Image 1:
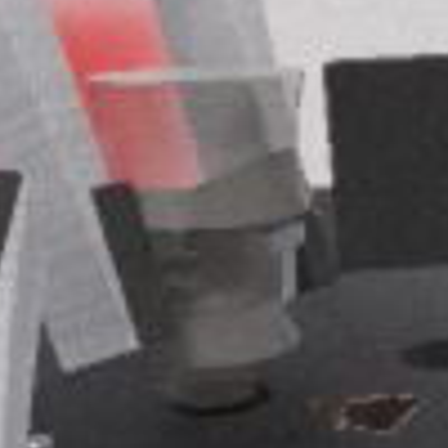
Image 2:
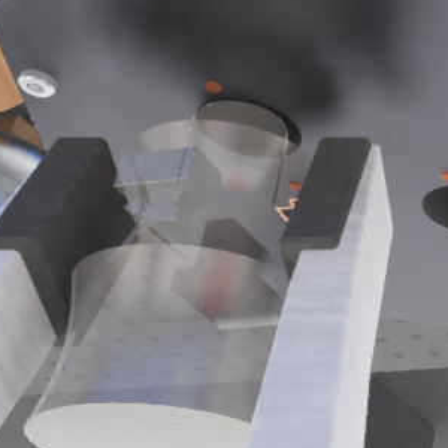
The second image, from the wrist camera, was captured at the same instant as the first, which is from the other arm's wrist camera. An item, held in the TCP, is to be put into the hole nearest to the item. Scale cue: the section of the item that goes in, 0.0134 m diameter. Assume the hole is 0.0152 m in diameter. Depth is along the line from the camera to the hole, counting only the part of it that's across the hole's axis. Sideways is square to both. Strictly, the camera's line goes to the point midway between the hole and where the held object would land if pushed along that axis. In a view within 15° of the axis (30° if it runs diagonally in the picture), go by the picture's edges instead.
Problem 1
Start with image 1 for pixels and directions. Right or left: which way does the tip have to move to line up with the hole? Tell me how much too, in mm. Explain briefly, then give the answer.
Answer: Tip at (211, 393), hole at (221, 397)
Gap along the axis ≈ 0.5 mm
Pushed straight in, it lands at (211, 396)
Its miss has a component of 9.8 px left
Scale that way ≈ 6.81 px/mm
Offset = 9.8 / 6.81 = 1.4 mm
So: right, 1.4 mm

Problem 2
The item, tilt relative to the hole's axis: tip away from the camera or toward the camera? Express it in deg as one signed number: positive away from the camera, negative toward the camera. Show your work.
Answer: If it were straight, the item would be seen about 71° from end-on
It's seen about 72° from end-on
Its back end leans 72 - 71 = 1° away from the camera, so its tip points toward the camera
So: -1

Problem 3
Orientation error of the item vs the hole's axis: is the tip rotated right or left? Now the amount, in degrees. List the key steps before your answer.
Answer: Tip at (211, 393)
30 mm back along its center line: (201, 192)
If it were straight, that would be at (190, 193)
The difference has a component of 11.5 px right
At about 6.98 px/mm, that's 11.5 / 6.98 = 1.6 mm
Its back end leans asin(1.6 / 30) = 3° that way, so its tip points left
So: left, 3°
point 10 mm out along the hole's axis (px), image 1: (214, 331)
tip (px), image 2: (241, 125)
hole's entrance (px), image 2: (249, 129)
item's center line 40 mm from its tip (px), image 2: (179, 390)
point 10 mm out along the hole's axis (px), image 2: (231, 186)
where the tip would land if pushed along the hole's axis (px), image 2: (242, 122)
